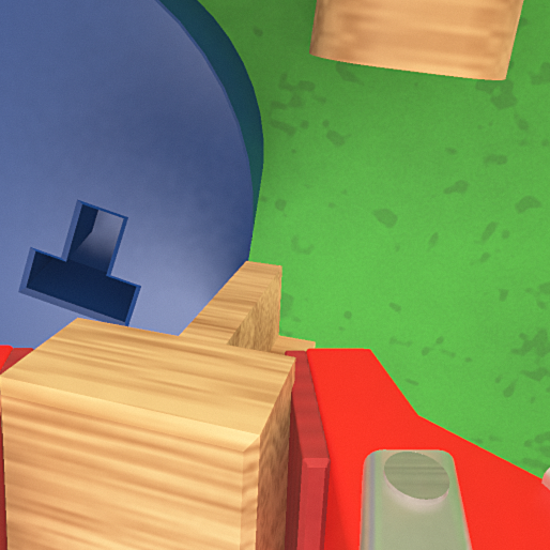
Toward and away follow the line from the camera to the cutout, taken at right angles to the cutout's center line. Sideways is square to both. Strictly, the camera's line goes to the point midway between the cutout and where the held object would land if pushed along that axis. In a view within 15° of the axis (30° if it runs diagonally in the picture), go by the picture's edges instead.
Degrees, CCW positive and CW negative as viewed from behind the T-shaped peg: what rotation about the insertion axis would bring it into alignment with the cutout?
-17.5°

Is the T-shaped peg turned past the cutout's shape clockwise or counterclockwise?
counterclockwise

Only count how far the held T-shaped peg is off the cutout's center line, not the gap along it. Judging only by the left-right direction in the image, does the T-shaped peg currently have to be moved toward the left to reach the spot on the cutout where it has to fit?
Yes

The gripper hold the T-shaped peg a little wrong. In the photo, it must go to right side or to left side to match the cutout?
Left side

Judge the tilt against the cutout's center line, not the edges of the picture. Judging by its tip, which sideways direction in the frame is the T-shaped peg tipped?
Right

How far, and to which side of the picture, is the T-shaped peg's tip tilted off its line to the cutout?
13.3° to the right
